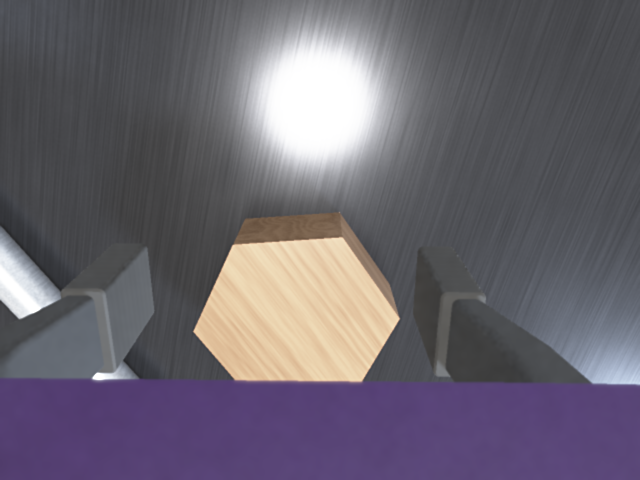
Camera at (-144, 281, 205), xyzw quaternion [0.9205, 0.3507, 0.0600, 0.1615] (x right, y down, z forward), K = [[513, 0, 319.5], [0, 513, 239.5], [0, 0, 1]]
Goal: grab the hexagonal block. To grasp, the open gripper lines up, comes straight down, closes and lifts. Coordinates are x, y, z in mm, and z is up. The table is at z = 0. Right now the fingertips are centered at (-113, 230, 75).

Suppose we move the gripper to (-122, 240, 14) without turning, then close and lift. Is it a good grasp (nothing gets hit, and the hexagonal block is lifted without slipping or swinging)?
No

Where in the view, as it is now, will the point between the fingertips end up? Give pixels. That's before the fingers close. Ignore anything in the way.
(293, 181)

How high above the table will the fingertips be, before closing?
14 mm

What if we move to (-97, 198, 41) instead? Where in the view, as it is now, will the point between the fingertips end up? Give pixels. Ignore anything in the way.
(264, 327)

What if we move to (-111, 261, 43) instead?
(356, 179)
